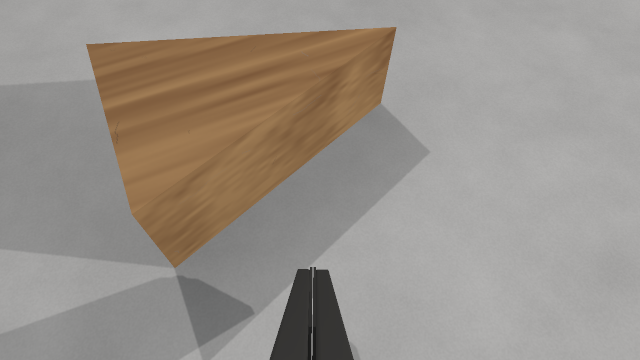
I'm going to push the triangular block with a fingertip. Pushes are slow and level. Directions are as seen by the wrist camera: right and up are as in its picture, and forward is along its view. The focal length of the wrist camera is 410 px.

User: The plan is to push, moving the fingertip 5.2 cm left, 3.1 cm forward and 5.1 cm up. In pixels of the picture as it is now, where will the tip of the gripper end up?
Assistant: [168, 122]

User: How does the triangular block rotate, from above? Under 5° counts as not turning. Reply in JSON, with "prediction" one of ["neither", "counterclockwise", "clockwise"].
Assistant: {"prediction": "clockwise"}
